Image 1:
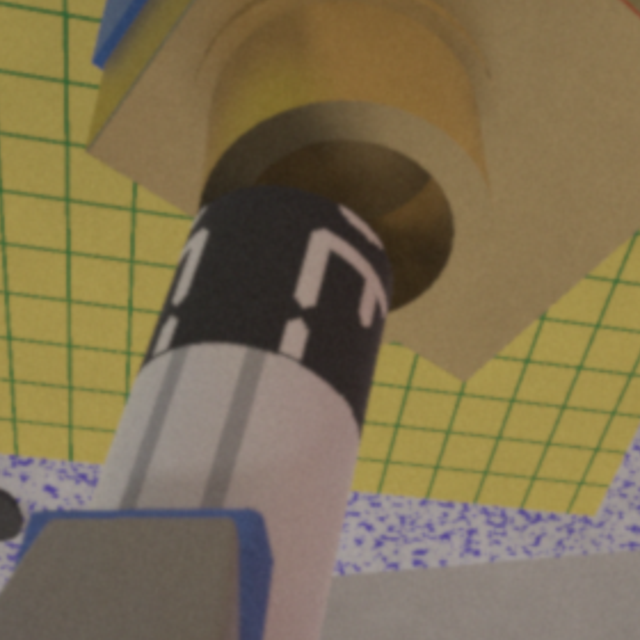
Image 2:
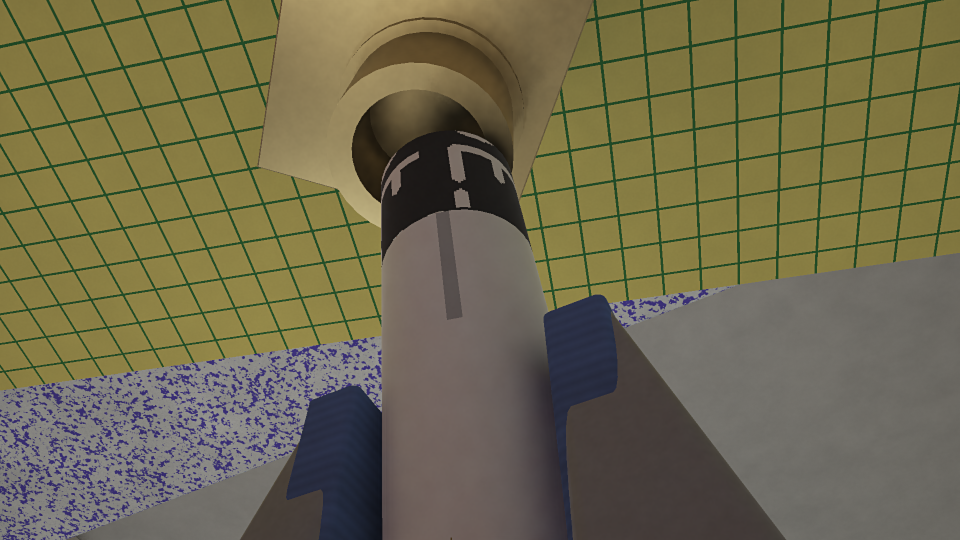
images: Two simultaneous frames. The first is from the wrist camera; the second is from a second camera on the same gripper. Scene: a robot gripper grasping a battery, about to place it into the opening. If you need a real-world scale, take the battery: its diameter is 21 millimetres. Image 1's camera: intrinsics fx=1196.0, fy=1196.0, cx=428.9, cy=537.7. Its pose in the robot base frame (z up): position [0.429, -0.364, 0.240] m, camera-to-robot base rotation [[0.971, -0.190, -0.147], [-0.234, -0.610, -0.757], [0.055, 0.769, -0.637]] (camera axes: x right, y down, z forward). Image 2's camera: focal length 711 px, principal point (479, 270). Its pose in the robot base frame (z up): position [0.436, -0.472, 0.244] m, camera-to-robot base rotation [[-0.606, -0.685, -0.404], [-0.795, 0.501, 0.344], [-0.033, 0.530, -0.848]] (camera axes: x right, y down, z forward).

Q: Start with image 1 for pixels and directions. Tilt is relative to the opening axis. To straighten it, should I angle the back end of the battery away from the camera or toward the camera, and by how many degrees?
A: Toward the camera, 5 degrees
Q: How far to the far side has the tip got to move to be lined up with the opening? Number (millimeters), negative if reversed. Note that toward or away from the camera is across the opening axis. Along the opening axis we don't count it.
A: -2.7
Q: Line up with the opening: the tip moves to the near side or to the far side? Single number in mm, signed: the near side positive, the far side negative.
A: +2.7
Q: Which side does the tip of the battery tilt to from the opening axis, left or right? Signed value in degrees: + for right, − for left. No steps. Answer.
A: +10
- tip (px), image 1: (290, 268)
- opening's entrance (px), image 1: (347, 235)
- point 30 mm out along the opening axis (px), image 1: (351, 451)
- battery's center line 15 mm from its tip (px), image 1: (259, 376)
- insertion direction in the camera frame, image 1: [-0.05, -0.77, 0.64]
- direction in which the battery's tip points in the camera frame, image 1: [0.13, -0.81, 0.57]
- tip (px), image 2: (447, 188)
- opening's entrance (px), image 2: (419, 156)
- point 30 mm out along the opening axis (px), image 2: (394, 252)
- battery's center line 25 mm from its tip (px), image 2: (461, 291)
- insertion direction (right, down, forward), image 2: [0.03, -0.53, 0.85]
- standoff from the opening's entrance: 2.0 mm
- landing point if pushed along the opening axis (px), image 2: (448, 182)
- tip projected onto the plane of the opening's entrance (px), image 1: (290, 256)
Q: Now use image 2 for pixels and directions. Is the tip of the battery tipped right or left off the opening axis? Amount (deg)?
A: left, 10°
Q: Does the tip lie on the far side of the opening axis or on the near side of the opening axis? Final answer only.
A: far side
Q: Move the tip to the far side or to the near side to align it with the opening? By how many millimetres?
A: near side, 3.4 mm
